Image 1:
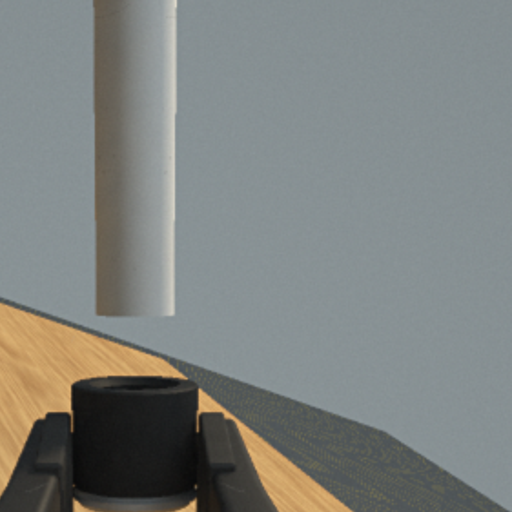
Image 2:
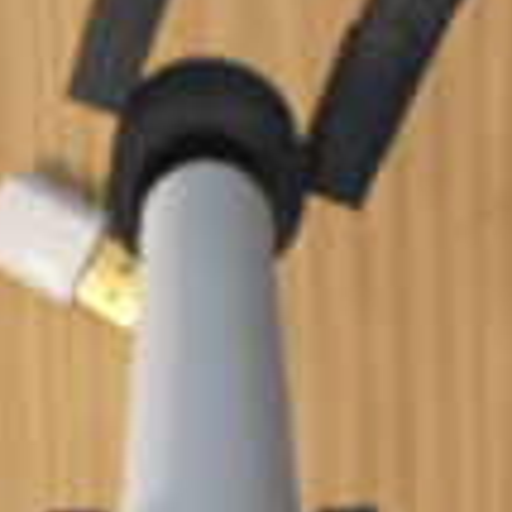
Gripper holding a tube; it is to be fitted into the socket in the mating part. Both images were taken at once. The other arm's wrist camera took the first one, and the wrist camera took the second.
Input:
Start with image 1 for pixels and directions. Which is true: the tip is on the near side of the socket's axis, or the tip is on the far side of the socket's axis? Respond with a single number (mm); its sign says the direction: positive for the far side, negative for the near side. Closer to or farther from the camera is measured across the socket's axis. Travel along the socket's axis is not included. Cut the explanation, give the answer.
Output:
0
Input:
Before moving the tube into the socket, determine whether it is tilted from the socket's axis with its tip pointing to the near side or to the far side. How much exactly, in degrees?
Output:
0 degrees
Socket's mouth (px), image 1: [134, 383]
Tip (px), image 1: [134, 314]
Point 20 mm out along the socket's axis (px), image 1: [134, 282]
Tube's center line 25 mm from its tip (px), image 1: [134, 183]
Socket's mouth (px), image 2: [206, 195]
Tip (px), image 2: [206, 225]
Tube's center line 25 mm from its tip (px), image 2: [207, 289]
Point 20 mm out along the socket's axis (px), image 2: [207, 240]
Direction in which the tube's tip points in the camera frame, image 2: [0.02, -0.41, 0.91]
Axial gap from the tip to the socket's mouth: 14 mm
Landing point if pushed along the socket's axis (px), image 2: [206, 195]
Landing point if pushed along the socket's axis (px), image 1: [134, 383]
